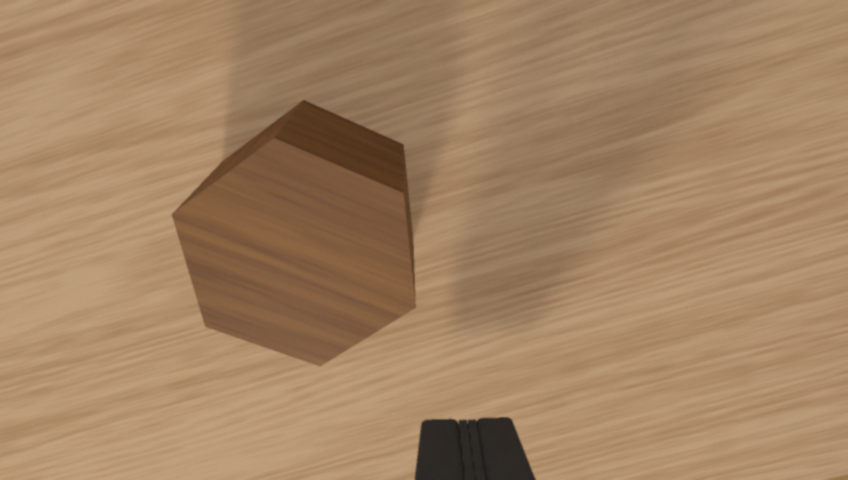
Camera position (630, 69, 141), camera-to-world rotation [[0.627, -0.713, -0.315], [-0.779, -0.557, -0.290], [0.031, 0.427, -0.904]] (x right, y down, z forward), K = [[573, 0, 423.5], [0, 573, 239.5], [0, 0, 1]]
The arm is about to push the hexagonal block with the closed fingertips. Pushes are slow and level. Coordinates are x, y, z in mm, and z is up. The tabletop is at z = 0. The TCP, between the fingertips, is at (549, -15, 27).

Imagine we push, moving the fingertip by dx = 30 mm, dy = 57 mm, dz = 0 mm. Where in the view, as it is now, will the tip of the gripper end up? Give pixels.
(357, 251)

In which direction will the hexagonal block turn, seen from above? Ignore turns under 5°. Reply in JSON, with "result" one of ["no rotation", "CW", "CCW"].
{"result": "CCW"}
